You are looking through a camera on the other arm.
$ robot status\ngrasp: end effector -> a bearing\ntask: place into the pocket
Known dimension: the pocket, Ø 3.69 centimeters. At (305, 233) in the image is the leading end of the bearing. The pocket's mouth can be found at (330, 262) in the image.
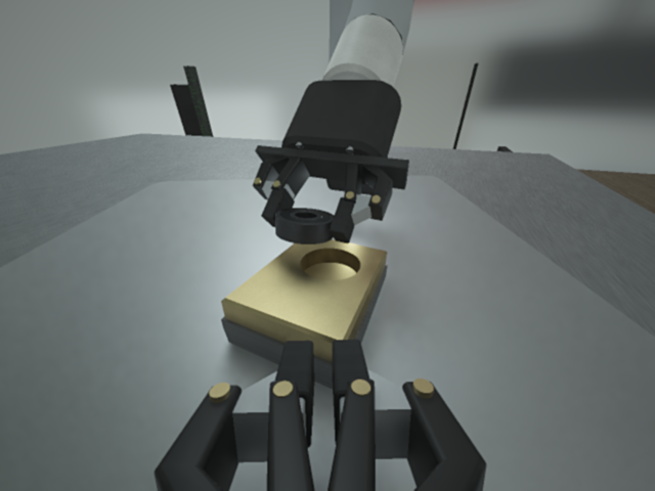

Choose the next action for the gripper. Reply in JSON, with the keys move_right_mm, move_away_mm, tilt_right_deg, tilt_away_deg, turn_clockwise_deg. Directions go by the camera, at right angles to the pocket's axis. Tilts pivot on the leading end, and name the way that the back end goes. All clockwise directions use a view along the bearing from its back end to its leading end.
{"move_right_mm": 15.8, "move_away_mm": -11.8, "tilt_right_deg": -3, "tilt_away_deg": -5, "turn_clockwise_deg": 0}
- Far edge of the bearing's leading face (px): (306, 224)
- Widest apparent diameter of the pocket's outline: 60 px
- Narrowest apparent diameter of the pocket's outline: 32 px
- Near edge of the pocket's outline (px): (332, 280)
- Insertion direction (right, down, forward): [-0.02, 0.88, 0.47]
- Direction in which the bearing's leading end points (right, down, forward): [-0.08, 0.92, 0.39]
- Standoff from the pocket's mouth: 14 mm
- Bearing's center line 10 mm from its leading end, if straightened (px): (304, 218)
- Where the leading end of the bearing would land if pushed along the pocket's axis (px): (305, 252)
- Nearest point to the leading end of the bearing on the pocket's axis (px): (331, 241)
